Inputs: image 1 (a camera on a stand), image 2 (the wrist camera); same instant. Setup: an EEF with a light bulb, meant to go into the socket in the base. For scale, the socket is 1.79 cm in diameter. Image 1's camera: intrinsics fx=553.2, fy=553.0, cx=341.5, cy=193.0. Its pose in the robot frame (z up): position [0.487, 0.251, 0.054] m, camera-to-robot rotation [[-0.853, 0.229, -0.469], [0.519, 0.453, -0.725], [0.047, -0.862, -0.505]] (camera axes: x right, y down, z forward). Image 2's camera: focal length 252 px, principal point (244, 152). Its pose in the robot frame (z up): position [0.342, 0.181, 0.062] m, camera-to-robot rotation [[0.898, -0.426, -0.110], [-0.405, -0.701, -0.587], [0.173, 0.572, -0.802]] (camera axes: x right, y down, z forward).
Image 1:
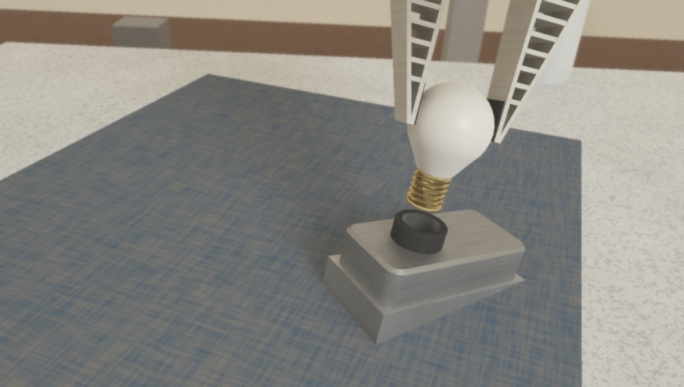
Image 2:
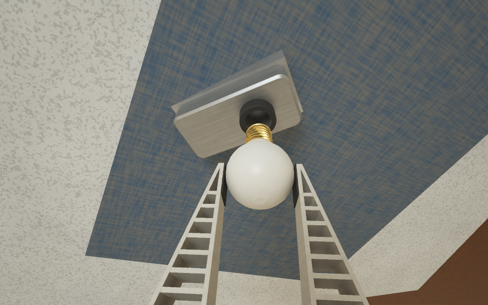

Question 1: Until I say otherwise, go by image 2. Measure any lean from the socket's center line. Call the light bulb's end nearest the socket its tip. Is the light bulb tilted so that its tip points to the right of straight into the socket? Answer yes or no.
yes
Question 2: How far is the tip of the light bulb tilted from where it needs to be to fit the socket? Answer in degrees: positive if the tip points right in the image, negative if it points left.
+3°
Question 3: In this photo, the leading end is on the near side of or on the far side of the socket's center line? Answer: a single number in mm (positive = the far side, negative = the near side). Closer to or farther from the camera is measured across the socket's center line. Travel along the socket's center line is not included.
4
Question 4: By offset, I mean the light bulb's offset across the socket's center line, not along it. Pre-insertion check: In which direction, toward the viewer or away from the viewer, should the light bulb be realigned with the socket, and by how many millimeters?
Toward the viewer, 4 mm
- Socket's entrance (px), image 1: (421, 222)
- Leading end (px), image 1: (423, 203)
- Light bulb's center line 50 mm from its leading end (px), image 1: (458, 99)
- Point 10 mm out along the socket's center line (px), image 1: (427, 202)
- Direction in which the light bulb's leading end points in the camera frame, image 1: [-0.24, 0.88, 0.41]
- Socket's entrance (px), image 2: (257, 122)
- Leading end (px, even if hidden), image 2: (258, 133)
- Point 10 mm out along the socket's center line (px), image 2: (258, 130)
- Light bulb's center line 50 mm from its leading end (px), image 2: (260, 190)
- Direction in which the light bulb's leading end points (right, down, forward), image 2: [0.03, -0.64, 0.77]
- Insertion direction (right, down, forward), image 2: [-0.01, -0.64, 0.77]
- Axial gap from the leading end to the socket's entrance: 8 mm
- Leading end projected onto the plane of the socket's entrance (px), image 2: (258, 126)
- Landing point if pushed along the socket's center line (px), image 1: (419, 218)
